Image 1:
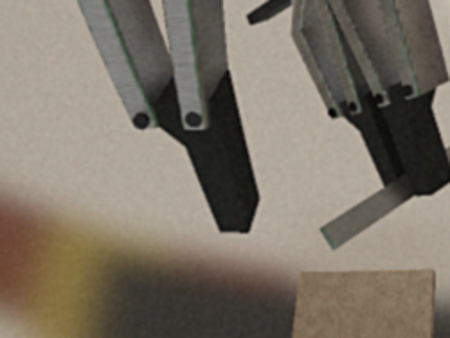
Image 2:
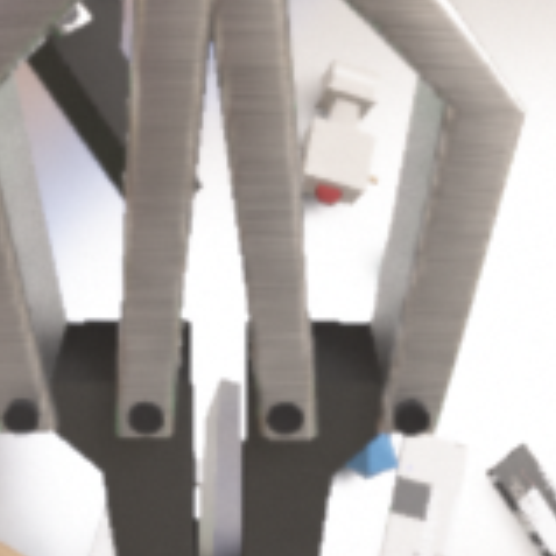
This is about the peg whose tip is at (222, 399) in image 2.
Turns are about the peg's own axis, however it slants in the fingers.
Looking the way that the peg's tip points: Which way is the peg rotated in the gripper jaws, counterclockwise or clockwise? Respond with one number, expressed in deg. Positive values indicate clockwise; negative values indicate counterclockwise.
18
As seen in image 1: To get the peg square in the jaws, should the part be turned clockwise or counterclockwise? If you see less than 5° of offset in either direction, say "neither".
Clockwise
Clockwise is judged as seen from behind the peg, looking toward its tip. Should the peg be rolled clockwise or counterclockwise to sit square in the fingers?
Counterclockwise
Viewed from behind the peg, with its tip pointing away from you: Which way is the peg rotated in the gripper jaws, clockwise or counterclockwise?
Clockwise
